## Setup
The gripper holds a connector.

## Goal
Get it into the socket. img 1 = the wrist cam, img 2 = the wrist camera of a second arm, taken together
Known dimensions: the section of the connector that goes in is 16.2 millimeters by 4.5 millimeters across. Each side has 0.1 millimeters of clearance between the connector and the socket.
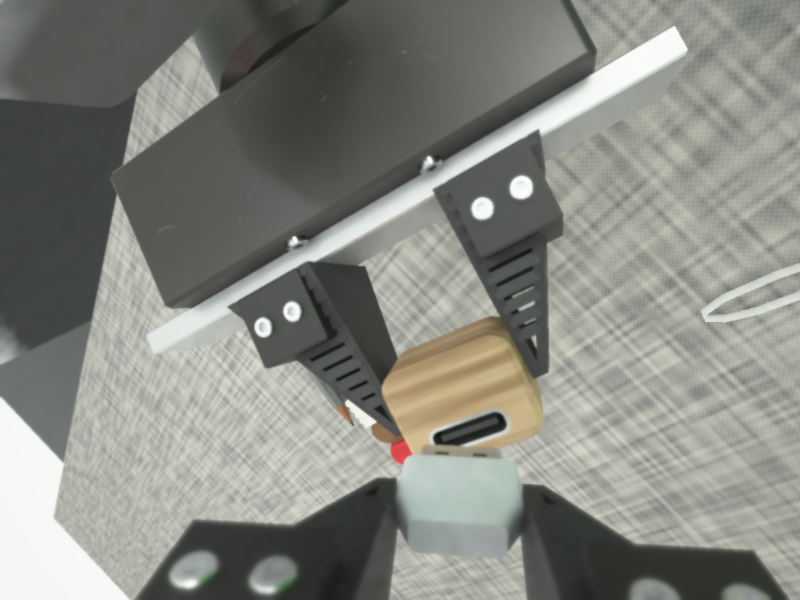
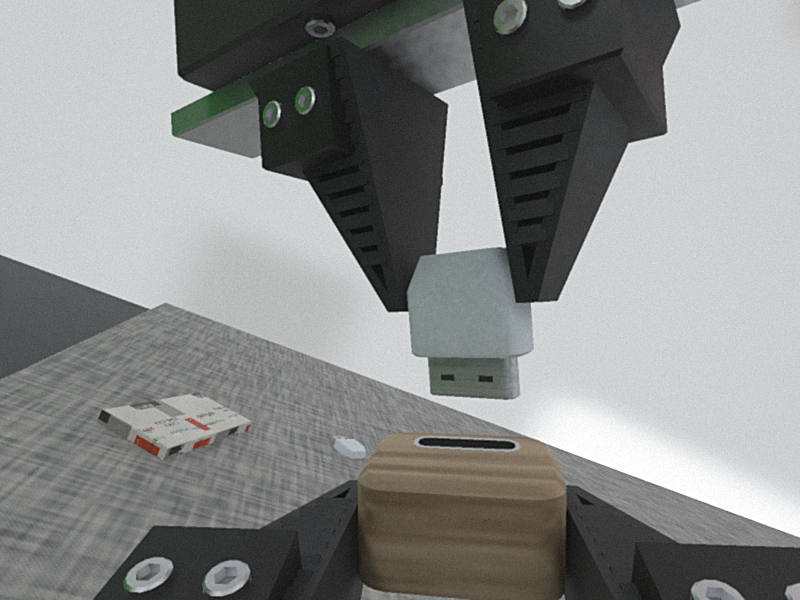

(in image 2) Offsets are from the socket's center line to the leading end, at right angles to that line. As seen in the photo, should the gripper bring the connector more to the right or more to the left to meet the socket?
It should bring it more to the left.
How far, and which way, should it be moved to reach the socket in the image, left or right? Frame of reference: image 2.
1.2 mm left
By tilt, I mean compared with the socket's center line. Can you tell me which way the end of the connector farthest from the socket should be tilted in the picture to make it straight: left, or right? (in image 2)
Right
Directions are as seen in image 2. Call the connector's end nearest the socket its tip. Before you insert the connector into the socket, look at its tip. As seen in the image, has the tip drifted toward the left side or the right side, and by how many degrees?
The right side, 4 degrees
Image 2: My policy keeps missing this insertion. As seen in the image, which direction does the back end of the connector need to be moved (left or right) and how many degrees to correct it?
Right, 4 degrees
